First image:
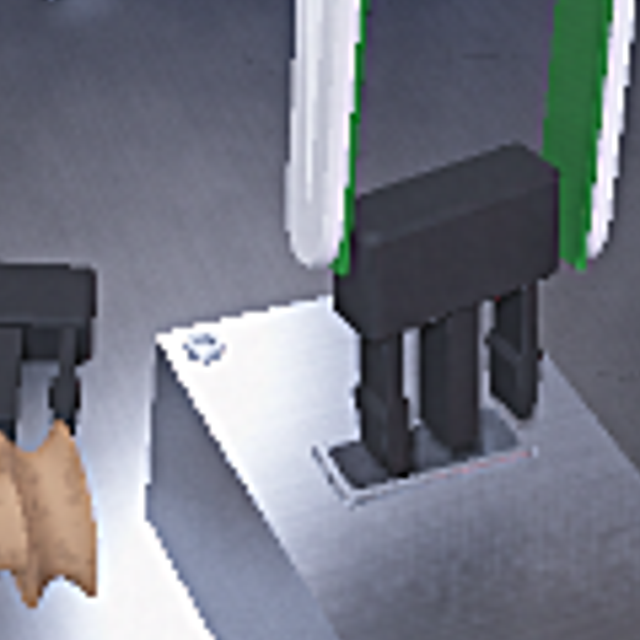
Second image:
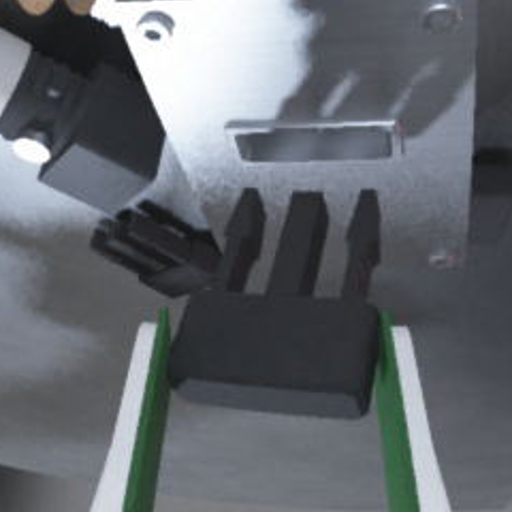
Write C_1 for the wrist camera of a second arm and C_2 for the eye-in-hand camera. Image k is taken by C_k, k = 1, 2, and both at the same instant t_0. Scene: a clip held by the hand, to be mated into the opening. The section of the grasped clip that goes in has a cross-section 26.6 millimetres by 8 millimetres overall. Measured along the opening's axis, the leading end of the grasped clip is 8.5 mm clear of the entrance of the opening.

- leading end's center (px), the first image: (449, 430)
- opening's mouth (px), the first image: (425, 447)
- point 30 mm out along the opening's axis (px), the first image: (457, 286)
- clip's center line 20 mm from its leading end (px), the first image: (448, 311)
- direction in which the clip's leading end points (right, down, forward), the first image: [0.02, 0.79, 0.61]
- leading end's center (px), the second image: (312, 203)
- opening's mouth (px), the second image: (313, 146)
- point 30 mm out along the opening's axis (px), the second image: (301, 299)
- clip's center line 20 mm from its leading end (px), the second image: (289, 295)
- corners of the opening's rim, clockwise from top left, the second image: (232, 133), (390, 128), (393, 158), (242, 162)
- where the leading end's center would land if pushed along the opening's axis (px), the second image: (315, 164)
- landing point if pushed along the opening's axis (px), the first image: (440, 473)
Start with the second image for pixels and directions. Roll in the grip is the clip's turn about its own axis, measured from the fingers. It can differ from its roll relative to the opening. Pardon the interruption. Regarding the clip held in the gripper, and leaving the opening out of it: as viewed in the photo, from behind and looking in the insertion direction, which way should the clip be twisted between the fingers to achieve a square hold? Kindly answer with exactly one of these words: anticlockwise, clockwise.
clockwise
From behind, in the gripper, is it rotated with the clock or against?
against
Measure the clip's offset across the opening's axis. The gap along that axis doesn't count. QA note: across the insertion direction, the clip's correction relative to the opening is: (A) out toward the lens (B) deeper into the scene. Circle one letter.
A
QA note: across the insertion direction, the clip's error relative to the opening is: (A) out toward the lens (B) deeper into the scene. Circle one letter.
B
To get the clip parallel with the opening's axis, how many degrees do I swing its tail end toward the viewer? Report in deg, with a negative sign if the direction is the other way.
-8
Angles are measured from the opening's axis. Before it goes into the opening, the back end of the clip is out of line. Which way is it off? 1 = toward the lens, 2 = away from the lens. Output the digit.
1
